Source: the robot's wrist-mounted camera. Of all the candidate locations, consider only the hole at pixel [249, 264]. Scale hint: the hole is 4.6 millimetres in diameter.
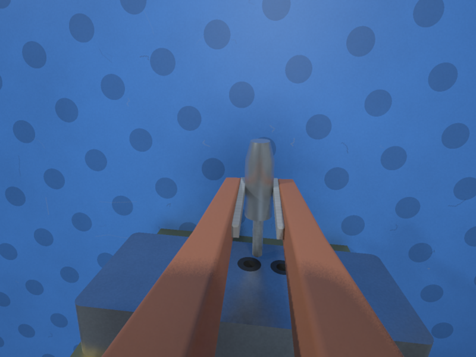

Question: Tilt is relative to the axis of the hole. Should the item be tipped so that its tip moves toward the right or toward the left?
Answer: Its tip should move toward the left.

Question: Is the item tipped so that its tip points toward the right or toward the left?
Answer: Its tip points toward the right.

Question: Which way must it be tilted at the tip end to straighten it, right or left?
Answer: left

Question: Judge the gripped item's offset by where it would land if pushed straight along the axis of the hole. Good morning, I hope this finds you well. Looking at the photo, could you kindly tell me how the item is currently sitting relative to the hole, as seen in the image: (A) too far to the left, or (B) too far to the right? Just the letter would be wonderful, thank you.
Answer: B

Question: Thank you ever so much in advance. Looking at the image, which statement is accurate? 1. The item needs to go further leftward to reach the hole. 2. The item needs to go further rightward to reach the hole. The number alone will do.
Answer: 1

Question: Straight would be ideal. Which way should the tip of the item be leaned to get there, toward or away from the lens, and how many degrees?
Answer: Toward the lens, 2°

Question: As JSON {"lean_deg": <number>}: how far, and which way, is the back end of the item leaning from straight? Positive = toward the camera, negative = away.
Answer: {"lean_deg": 2}

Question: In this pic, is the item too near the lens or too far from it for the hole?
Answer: Too far

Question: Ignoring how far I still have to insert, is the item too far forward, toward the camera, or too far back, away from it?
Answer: It's too far back.
